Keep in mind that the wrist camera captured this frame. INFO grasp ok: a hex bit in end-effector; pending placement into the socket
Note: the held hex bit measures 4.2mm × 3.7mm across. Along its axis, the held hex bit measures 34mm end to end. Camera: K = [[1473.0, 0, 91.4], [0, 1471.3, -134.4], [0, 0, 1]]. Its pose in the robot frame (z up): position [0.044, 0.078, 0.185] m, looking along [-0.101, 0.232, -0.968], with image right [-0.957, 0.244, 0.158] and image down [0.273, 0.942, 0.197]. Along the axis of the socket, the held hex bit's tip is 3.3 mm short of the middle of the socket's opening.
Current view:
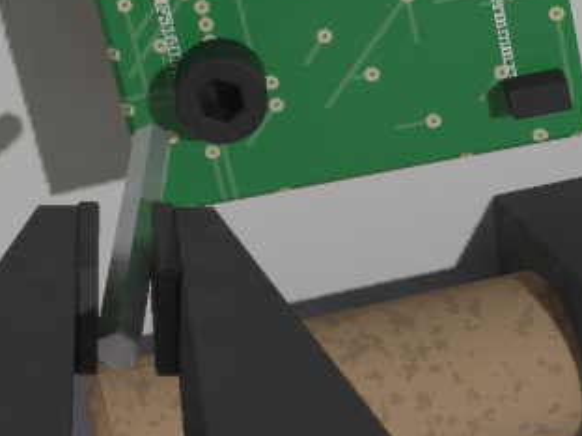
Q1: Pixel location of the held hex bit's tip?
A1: (152, 139)
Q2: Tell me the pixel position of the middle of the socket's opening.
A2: (220, 102)
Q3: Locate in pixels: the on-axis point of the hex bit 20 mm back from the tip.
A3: (133, 250)
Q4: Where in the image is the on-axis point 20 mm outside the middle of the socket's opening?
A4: (221, 190)
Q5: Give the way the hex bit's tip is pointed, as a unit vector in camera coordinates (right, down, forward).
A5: [0.13, -0.34, 0.93]
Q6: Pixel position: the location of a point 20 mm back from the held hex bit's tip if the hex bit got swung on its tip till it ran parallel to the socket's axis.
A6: (143, 233)
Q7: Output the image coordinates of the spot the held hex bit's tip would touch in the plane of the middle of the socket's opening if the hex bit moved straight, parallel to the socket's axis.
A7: (153, 126)
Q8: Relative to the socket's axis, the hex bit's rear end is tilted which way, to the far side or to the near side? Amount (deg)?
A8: 5° to the far side
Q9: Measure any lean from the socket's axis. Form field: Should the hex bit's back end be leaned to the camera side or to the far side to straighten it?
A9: The back end should be leaned 5° to the camera side.
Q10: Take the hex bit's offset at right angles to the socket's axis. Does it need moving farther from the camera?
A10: No.
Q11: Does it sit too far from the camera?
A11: Yes.
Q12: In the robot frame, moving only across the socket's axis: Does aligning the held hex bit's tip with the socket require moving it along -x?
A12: yes
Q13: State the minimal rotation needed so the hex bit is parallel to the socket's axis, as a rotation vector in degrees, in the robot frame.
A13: [4, -4, -1]
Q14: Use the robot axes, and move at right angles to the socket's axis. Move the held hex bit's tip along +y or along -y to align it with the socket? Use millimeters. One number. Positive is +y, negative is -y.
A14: -1.2
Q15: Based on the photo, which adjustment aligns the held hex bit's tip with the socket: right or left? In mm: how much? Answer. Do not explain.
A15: 7.1 mm right
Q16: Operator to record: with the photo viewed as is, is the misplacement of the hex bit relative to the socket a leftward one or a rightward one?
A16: Leftward
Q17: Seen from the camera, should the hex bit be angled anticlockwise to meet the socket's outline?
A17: Yes
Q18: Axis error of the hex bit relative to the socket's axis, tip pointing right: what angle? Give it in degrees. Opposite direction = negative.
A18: 3
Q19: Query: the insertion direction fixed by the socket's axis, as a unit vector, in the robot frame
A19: [-0.24, 0.00, -0.97]
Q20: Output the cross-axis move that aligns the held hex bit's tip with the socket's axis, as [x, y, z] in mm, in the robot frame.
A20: [-7.4, -1.2, 1.9]
